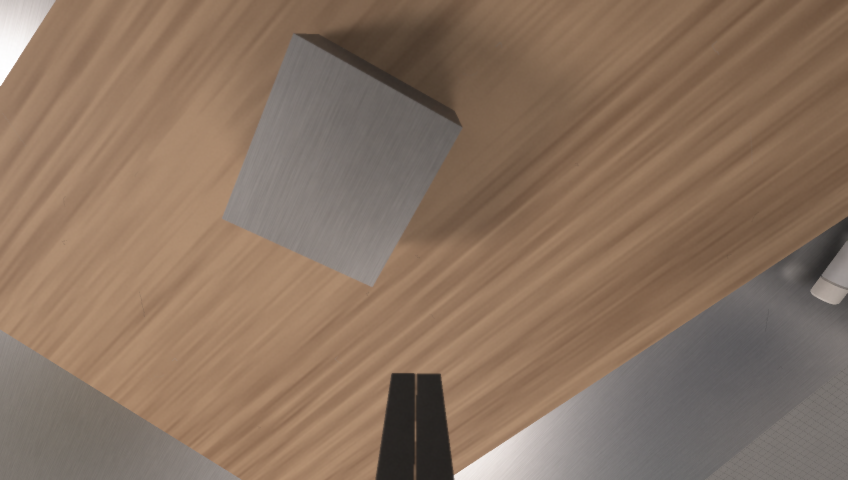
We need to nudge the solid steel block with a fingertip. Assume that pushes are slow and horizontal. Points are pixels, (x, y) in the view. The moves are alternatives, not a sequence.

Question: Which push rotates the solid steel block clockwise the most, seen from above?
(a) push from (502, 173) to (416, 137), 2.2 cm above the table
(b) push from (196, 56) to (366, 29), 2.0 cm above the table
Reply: (b)

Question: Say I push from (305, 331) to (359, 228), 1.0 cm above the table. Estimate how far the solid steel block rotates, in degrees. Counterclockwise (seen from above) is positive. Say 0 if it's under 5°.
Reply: 13

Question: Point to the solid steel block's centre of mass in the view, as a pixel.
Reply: (345, 161)

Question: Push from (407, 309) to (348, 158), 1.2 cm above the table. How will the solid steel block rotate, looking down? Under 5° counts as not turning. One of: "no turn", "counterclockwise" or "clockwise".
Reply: clockwise

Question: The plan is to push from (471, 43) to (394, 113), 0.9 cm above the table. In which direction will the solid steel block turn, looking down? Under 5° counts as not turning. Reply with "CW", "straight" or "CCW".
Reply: straight

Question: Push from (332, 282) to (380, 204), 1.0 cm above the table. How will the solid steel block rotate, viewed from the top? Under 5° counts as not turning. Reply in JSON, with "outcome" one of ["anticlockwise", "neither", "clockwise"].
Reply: {"outcome": "anticlockwise"}

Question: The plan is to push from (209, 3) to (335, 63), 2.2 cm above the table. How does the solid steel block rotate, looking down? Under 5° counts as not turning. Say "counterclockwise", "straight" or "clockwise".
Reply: clockwise

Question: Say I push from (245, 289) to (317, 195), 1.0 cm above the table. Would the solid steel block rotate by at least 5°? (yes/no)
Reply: no

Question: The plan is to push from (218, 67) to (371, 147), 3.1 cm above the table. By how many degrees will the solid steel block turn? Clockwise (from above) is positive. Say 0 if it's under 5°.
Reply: 26

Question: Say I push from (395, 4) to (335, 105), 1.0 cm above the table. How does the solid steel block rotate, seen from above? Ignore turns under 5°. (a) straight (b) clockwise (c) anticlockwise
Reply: c

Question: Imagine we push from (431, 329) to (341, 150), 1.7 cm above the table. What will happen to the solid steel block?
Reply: It slides, and turns clockwise by about 10° (seen from above).
